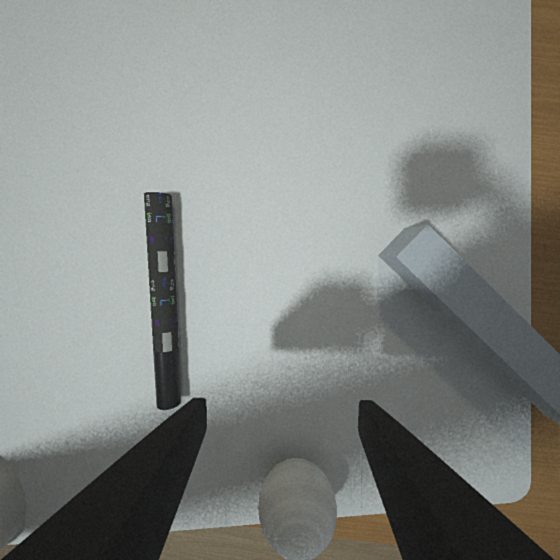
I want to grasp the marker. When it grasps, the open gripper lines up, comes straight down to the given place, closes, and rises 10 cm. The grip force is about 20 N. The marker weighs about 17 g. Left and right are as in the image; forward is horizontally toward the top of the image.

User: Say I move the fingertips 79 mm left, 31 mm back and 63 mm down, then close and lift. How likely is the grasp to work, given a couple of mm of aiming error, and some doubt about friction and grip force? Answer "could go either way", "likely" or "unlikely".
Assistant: likely
